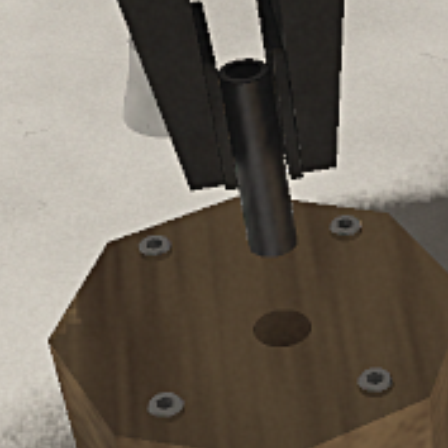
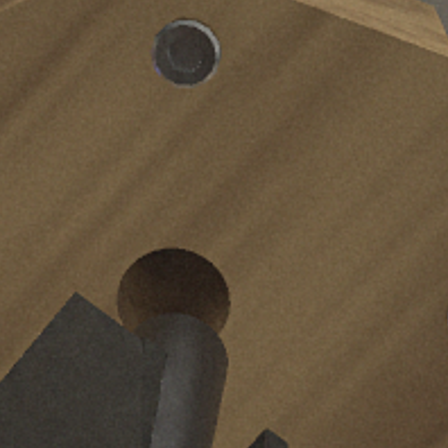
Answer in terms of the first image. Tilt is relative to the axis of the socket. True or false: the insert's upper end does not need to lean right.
false
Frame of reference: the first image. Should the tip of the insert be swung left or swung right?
It should be swung left.
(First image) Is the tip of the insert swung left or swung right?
It's swung right.
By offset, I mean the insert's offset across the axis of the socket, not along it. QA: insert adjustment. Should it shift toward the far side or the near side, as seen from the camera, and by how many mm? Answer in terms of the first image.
Far side, 3.0 mm
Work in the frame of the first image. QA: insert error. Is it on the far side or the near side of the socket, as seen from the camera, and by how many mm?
Near side, 3.0 mm
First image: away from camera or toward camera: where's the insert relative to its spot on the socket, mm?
toward camera, 3.0 mm
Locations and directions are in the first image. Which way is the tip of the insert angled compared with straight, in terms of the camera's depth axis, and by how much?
Toward the camera, 5°
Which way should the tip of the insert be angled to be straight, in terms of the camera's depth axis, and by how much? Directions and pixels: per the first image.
Away from the camera, 5°
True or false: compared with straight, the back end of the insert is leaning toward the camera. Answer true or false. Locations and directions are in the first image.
false
